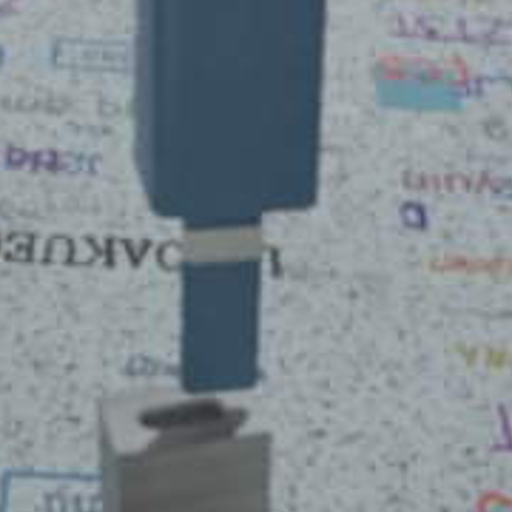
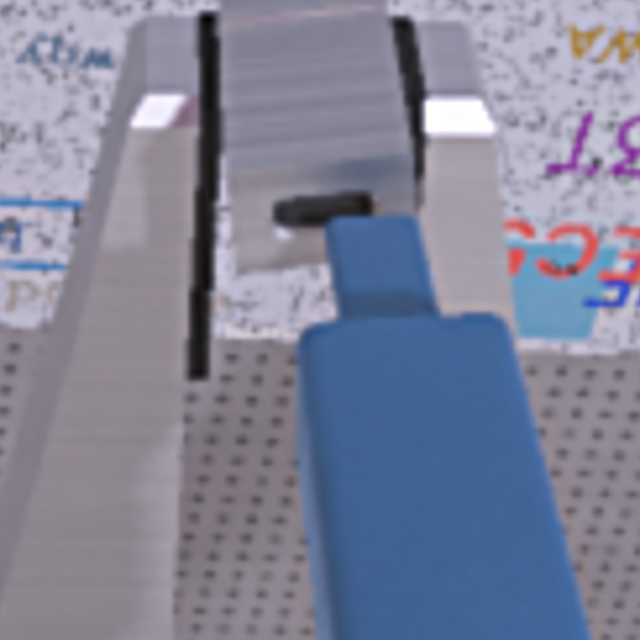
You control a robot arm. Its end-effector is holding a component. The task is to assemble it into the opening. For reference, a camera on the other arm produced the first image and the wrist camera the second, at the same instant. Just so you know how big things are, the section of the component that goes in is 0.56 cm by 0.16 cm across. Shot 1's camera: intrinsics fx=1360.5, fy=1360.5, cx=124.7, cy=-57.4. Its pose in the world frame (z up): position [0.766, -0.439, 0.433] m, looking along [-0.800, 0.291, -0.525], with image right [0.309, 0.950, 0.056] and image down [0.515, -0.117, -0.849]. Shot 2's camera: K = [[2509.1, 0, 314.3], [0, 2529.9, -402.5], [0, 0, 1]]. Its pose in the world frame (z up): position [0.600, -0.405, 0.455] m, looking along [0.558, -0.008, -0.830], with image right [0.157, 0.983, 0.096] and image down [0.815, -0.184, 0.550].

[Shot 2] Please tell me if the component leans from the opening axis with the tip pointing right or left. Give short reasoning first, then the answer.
Tip at [372, 228]
30 mm back along its center line: [439, 593]
If it were straight, that would be at [422, 606]
The difference has a component of 18.7 px right
At about 22.16 px/mm, that's 18.7 / 22.16 = 0.8 mm
Its rear end leans asin(0.8 / 30) = 2° that way, so its tip points left
Final answer: left
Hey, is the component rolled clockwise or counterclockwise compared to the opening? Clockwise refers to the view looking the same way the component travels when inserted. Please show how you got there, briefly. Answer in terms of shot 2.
Across its tip, its midline runs from [323, 230] to [420, 225]
Matched to the opening, that would run from [323, 234] to [420, 222]
So it's rolled about 5° clockwise
Final answer: clockwise
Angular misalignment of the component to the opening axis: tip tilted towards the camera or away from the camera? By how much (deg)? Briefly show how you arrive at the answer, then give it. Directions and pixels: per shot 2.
If it were straight, the component would be seen about 34° from end-on
It's seen about 32° from end-on
Its rear end leans 34 - 32 = 2° towards the camera, so its tip points away from the camera
Final answer: away, 2 degrees
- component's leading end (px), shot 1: [218, 386]
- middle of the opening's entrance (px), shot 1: [182, 412]
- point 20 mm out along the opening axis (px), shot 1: [179, 154]
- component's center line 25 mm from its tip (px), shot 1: [226, 50]
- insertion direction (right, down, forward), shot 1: [0.02, 0.95, 0.31]
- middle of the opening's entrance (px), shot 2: [323, 214]
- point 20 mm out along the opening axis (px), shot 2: [347, 441]
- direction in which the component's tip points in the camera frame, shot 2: [-0.08, -0.31, 0.95]
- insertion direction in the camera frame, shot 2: [-0.05, -0.33, 0.94]
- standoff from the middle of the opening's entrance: 1.8 mm
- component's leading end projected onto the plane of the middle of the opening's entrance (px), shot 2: [369, 210]
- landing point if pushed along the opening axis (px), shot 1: [218, 407]
